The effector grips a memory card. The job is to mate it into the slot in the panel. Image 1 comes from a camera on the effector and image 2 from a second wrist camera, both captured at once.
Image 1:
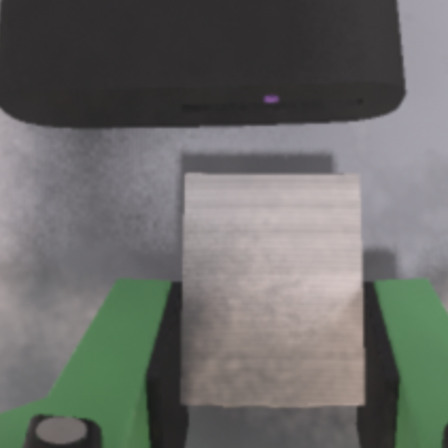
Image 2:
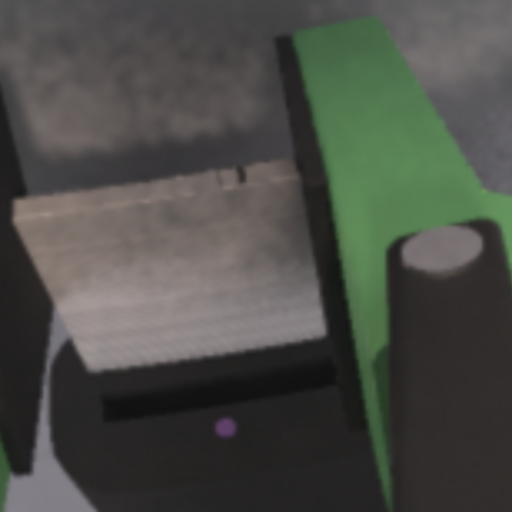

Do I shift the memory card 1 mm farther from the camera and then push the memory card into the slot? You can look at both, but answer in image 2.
Not yet. That move goes the wrong way. Move the memory card 1 mm closer to the camera. Then guide it straight in.
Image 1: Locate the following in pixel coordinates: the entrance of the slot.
[271, 106]
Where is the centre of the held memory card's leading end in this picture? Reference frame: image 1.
[272, 174]
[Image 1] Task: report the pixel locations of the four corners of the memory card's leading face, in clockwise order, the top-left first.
[185, 172], [359, 172], [358, 175], [186, 175]
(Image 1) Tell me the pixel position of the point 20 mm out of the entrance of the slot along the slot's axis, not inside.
[276, 247]
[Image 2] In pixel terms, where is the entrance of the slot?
[221, 390]
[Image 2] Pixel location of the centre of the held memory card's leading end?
[206, 347]
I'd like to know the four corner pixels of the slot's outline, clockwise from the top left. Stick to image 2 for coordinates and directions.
[101, 393], [338, 353], [344, 383], [103, 423]
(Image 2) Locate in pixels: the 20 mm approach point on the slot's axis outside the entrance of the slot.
[187, 312]
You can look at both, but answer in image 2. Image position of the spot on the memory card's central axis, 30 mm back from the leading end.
[157, 201]
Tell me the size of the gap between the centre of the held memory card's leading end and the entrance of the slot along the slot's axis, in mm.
10 mm
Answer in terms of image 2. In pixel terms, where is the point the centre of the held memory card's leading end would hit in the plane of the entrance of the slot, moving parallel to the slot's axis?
[222, 383]
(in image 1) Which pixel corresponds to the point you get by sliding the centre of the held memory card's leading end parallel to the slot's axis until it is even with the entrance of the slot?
[270, 107]
